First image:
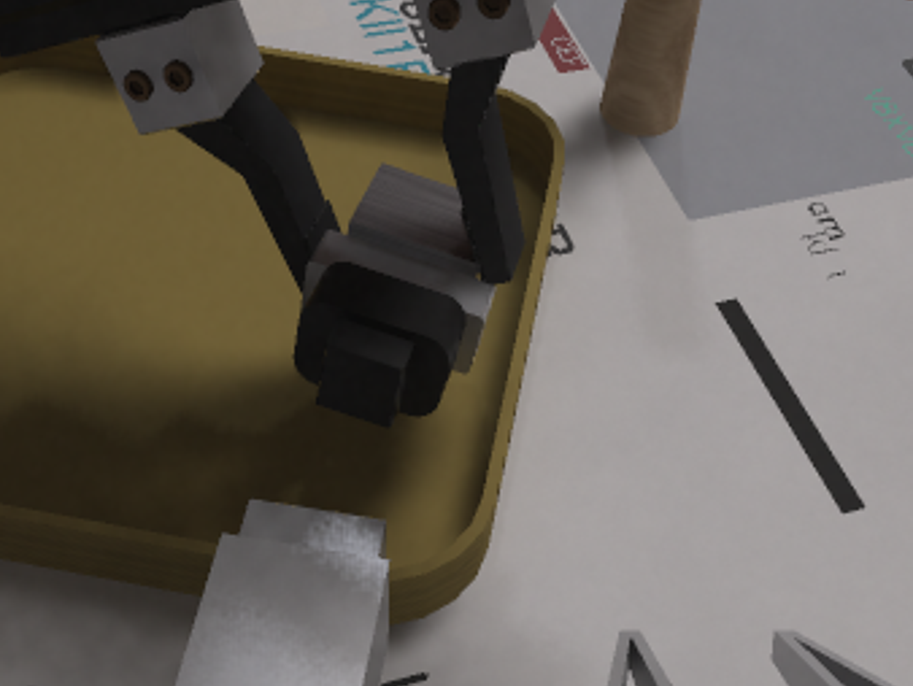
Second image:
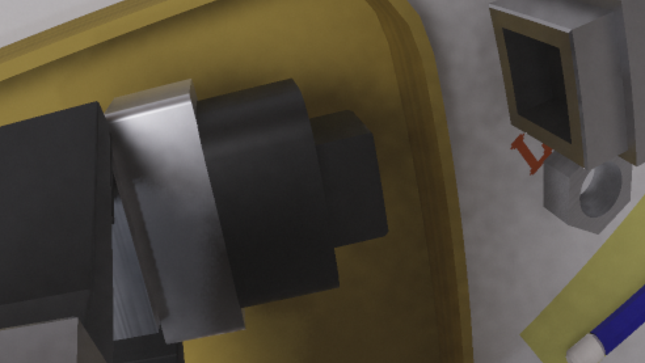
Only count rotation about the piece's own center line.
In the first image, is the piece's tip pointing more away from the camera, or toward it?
Toward
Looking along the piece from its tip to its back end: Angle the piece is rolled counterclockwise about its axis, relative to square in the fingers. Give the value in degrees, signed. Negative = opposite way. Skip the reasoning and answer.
-30
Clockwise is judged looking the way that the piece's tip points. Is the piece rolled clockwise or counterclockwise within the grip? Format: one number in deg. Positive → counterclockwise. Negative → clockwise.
30
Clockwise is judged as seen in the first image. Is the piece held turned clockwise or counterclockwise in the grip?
Clockwise
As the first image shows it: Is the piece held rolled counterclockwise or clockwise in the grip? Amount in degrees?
Clockwise, 30°
